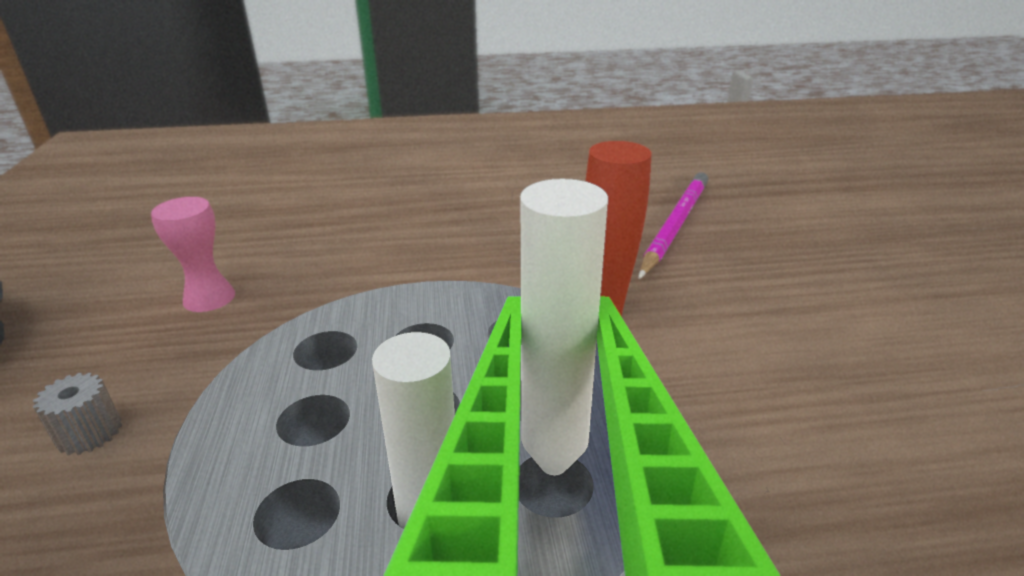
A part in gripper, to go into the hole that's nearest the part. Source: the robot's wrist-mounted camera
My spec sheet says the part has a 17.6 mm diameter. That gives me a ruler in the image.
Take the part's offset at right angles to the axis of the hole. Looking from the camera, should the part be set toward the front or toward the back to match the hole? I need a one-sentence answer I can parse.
It should be set toward the front.
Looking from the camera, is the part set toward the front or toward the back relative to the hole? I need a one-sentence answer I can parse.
It is set toward the back.
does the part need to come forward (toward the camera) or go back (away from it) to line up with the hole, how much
forward, 0.8 mm
